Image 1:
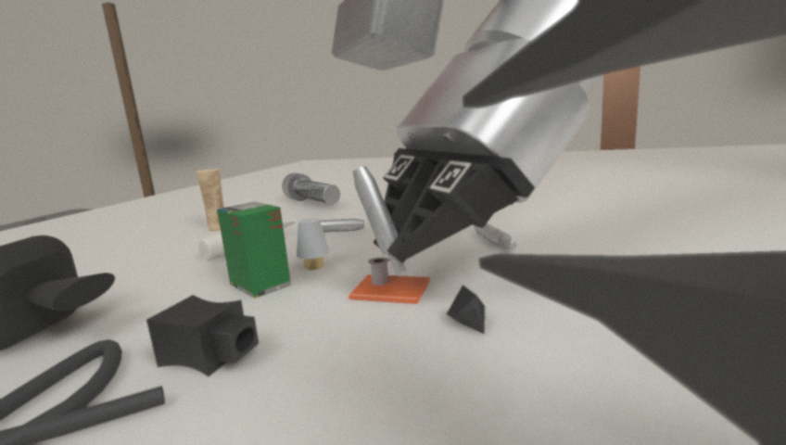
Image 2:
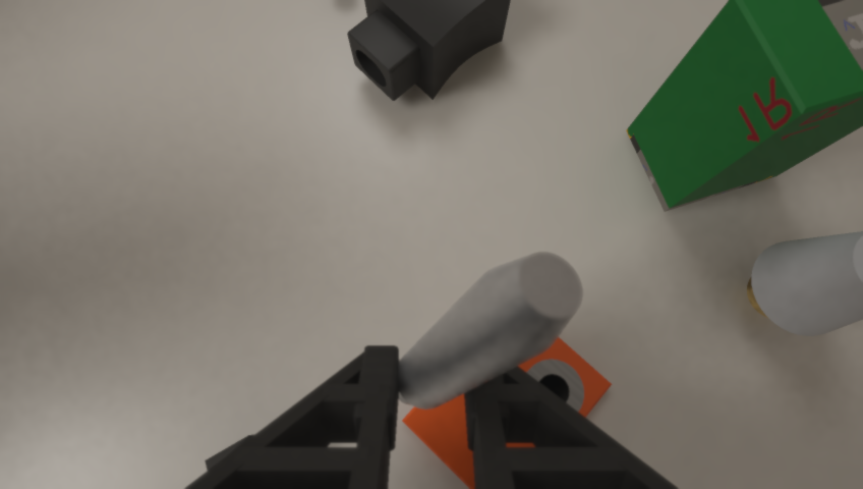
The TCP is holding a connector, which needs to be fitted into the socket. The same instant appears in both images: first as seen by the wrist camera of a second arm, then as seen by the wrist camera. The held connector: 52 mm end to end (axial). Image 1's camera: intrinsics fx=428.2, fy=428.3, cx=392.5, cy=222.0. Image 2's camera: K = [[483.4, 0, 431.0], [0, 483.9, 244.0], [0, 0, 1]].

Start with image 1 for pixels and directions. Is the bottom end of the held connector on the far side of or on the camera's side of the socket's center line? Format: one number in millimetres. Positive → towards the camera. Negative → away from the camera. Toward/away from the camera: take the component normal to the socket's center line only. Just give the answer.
+24.7
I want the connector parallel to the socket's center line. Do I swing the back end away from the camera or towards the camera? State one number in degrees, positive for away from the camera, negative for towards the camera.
-11
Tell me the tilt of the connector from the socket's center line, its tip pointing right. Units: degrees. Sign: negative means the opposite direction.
+18
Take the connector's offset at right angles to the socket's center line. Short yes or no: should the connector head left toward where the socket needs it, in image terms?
Yes
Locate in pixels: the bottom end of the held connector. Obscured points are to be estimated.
(401, 272)
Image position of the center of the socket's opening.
(378, 260)
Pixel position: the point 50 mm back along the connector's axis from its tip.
(360, 172)
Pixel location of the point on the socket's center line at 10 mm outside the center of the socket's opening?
(377, 242)
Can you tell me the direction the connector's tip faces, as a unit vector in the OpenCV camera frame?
[0.37, 0.93, 0.06]
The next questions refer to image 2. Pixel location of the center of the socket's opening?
(553, 390)
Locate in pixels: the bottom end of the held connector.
(408, 389)
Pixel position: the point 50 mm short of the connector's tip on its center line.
(540, 292)
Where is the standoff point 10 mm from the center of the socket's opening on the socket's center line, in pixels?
(567, 392)
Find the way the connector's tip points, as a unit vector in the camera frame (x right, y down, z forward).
[-0.29, 0.44, 0.85]
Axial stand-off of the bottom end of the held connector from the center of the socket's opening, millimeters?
1.9 mm
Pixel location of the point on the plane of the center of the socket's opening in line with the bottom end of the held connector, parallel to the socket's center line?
(409, 389)
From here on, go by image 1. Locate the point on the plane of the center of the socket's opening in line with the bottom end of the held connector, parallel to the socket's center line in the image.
(401, 276)
